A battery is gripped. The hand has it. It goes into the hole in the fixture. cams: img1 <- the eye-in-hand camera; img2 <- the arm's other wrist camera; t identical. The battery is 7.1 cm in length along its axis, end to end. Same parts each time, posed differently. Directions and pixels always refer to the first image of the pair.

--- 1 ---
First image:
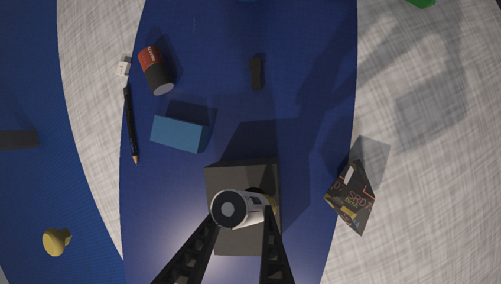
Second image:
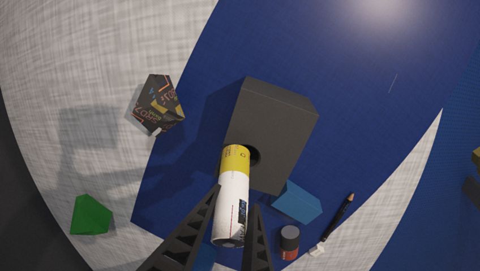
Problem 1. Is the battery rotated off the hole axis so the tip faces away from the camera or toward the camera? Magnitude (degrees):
away, 13°

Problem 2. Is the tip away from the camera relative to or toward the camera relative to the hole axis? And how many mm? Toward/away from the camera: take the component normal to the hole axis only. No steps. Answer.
away, 1 mm

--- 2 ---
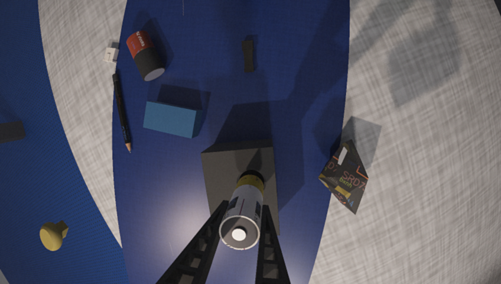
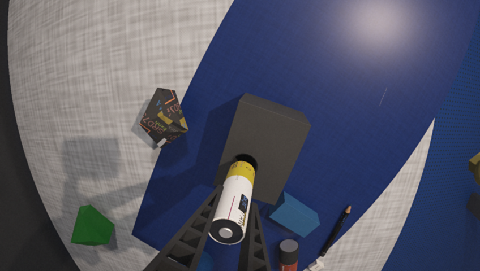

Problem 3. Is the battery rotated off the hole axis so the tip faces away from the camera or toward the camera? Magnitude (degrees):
0°

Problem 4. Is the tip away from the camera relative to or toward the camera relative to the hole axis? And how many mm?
0 mm

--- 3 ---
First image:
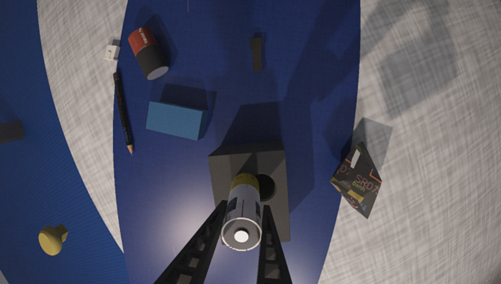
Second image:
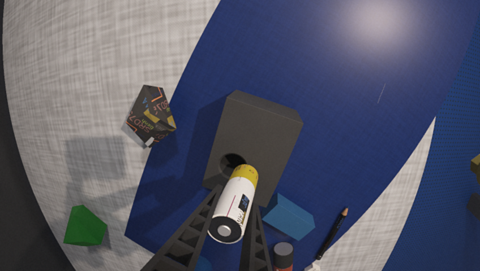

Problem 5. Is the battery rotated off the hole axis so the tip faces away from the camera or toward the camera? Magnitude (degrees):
toward, 1°

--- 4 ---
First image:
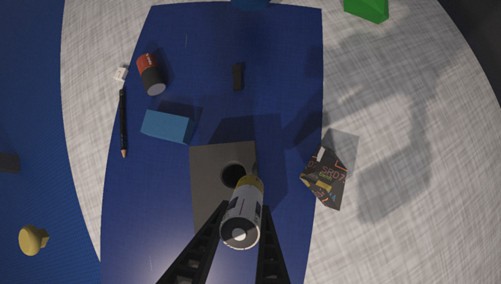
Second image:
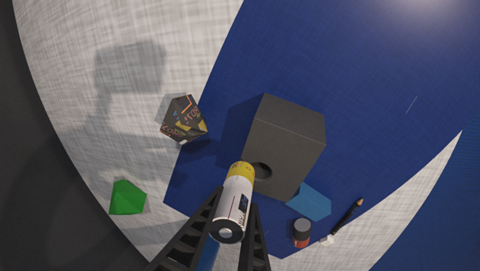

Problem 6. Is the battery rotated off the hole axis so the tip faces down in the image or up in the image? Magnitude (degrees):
up, 19°

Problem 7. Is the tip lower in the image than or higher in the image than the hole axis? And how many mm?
lower, 11 mm

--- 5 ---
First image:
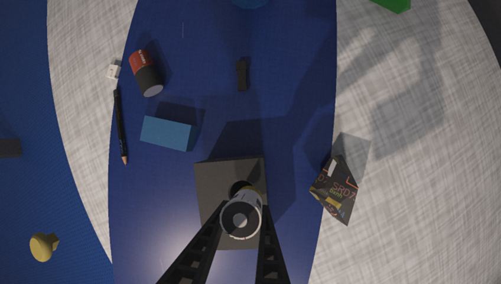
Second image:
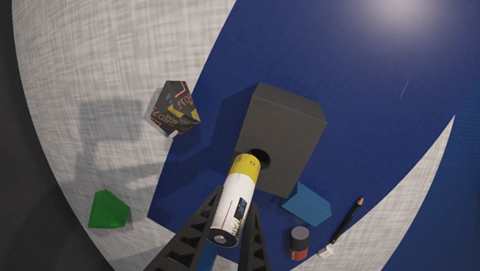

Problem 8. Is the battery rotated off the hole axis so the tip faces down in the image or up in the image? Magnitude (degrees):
down, 5°

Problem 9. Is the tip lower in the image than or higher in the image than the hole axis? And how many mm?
lower, 2 mm
